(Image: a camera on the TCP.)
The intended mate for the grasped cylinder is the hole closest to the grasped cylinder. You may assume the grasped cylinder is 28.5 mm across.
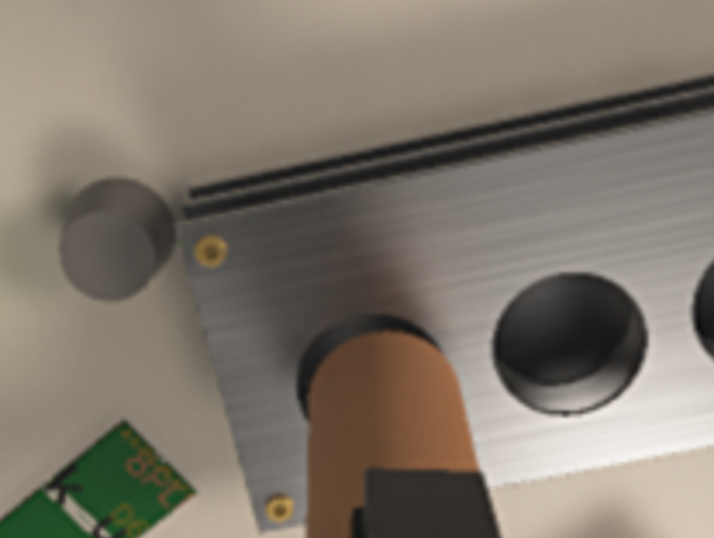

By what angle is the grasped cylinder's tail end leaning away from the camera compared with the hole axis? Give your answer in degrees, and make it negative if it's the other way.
1.2

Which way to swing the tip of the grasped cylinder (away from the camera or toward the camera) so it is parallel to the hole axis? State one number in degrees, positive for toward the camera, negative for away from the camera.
-1.2

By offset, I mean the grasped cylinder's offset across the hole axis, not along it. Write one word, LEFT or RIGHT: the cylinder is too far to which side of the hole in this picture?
RIGHT

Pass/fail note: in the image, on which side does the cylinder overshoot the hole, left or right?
Right

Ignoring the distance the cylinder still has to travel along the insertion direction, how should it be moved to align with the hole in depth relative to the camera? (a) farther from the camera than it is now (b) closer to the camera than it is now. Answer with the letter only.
b

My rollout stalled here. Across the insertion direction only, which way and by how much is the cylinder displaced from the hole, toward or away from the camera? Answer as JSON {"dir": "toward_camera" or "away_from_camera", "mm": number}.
{"dir": "away_from_camera", "mm": 1}

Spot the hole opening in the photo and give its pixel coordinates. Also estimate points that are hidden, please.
(373,385)

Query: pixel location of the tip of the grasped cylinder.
(385,402)

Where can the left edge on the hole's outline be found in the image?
(296,393)

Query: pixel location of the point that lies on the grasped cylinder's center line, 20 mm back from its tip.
(390,453)

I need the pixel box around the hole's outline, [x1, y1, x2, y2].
[296, 313, 450, 454]

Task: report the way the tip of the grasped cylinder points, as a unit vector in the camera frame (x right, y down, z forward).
[-0.01, -0.38, 0.92]

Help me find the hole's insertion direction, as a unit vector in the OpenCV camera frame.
[-0.01, -0.36, 0.93]

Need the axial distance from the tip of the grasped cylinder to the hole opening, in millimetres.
5 mm

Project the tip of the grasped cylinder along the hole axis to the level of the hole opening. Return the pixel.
(384,390)

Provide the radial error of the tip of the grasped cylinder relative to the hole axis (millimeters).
2 mm
